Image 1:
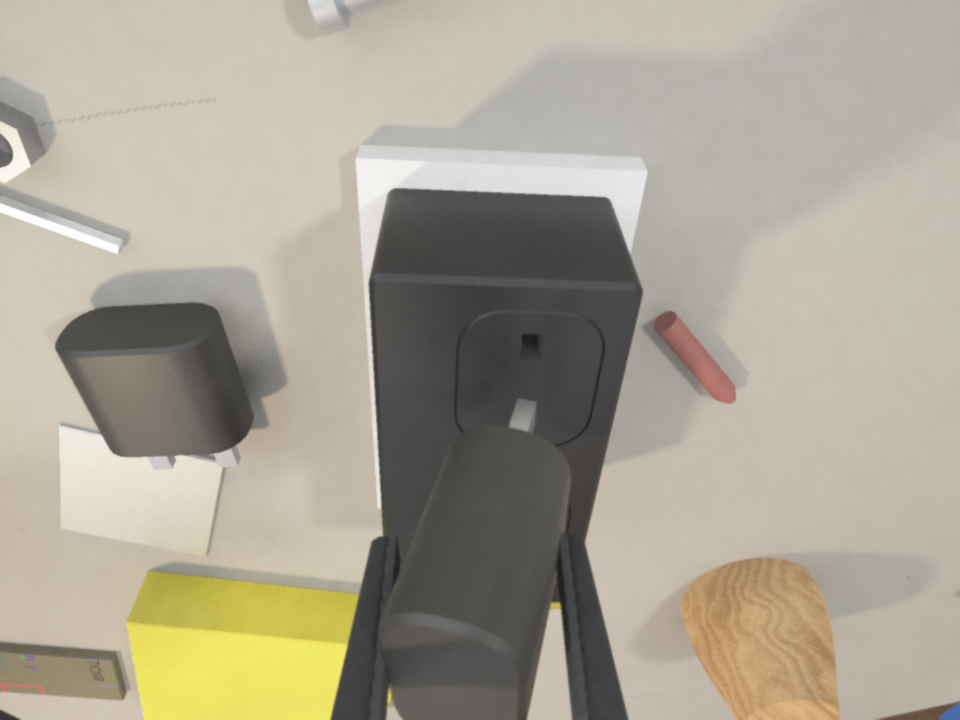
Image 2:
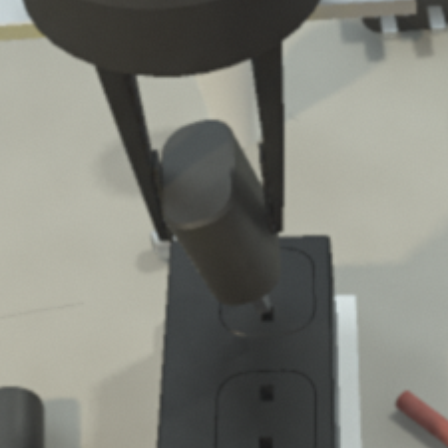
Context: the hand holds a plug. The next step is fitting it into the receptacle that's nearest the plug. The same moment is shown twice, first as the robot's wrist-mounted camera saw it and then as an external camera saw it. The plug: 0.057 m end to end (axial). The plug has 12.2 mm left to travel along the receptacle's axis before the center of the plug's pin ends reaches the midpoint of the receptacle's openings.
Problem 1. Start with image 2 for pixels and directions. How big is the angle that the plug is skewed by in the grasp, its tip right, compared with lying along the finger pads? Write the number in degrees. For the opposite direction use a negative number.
15
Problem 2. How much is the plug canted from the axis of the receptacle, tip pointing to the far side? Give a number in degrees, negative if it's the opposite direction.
2
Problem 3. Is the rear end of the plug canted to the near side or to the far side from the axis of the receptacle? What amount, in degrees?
2 deg to the near side
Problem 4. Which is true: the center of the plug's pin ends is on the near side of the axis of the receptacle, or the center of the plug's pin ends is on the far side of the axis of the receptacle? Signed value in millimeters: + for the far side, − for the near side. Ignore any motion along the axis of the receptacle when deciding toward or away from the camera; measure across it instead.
-7
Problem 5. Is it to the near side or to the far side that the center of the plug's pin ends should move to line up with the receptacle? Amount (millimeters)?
7 mm to the far side
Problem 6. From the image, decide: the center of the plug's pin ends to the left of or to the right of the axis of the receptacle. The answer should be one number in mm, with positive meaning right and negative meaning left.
-1
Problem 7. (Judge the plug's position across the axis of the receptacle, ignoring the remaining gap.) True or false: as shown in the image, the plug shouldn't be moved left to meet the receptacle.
True
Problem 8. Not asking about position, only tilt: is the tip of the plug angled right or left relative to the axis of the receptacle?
right
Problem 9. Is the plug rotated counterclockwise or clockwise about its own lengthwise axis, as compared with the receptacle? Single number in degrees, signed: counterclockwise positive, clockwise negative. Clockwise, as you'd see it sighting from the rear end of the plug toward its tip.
3
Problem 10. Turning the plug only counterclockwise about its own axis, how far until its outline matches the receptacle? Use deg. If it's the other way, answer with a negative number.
-3
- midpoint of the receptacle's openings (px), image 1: [526, 384]
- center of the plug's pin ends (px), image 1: [525, 443]
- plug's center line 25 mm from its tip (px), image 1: [498, 534]
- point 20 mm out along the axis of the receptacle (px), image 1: [532, 446]
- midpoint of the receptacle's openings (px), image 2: [267, 290]
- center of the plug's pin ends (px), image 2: [262, 281]
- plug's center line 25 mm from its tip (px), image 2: [235, 236]
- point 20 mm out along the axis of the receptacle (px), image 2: [262, 250]
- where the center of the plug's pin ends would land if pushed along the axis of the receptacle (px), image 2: [266, 305]
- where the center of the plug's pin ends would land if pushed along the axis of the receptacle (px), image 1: [522, 407]
